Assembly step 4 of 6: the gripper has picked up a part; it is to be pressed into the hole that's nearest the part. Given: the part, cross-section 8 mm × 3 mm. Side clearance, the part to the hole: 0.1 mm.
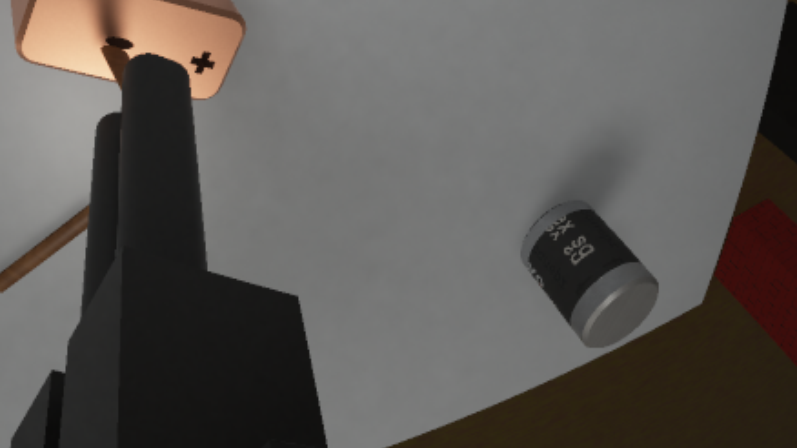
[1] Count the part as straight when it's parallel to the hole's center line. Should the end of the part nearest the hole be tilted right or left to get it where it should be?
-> right
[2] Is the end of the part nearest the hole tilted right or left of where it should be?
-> left
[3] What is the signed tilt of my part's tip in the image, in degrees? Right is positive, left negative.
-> -4°
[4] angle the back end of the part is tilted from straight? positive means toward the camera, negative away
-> +6°
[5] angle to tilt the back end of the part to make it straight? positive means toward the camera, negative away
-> -6°
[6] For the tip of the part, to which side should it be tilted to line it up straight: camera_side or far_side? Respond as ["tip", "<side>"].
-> ["tip", "camera_side"]
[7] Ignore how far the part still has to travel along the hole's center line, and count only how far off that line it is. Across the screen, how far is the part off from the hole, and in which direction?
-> 2 mm to the left
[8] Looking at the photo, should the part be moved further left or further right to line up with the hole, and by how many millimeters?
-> Further right, 2 mm
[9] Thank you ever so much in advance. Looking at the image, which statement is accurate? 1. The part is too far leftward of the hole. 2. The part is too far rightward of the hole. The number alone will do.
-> 1
